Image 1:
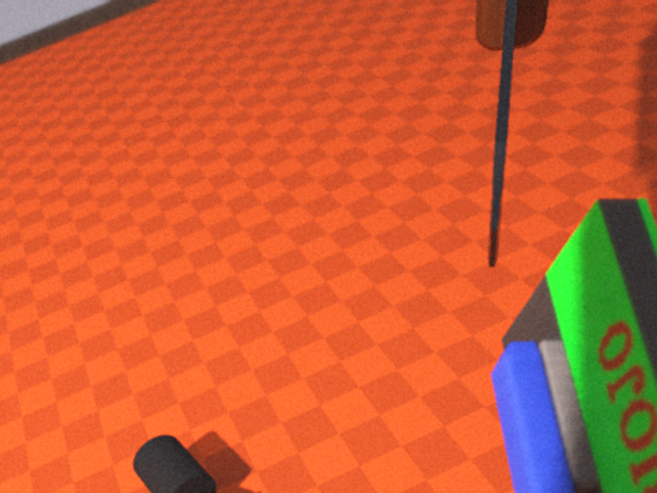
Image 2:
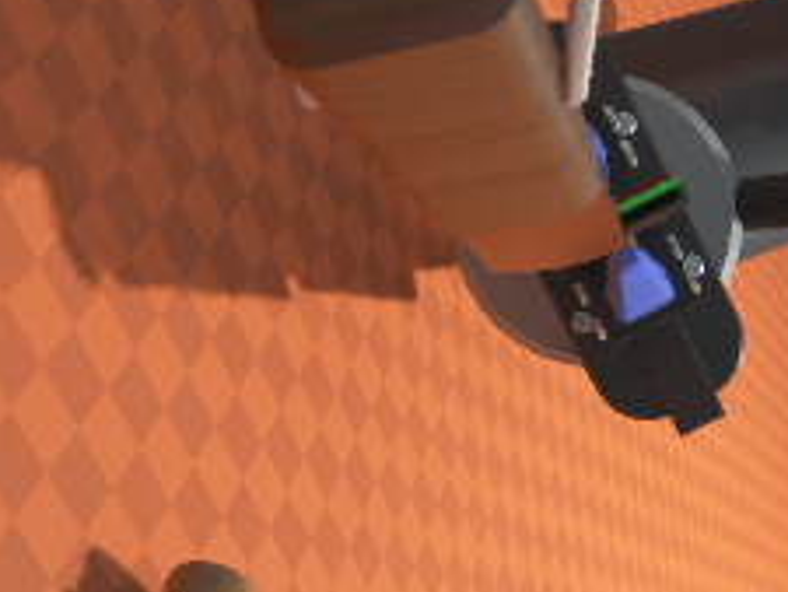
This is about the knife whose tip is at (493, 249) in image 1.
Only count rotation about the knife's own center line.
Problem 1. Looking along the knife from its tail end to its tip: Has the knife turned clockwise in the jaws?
no
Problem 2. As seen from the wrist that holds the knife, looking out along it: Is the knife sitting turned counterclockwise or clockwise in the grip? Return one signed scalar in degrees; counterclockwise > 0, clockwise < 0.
9
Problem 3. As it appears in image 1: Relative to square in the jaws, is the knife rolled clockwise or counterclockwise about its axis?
clockwise
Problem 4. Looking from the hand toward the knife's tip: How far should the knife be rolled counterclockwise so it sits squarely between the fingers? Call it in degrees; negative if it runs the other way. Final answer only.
-9
